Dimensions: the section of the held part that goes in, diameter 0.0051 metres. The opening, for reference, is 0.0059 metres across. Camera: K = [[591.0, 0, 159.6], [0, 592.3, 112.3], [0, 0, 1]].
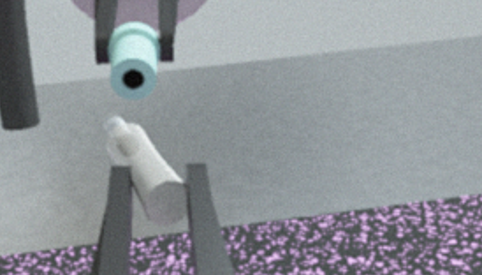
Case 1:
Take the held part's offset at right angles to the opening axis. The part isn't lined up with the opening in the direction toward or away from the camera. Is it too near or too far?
Too far
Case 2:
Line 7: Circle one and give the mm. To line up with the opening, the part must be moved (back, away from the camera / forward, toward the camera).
Forward, toward the camera, 9 mm
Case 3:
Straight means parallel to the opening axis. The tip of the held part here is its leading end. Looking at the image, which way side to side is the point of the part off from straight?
Left
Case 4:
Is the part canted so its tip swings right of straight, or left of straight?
Left
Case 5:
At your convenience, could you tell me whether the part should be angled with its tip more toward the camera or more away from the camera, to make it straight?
Toward
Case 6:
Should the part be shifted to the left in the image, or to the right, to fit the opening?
It should be shifted to the right.
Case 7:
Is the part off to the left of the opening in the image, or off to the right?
It's off to the left.
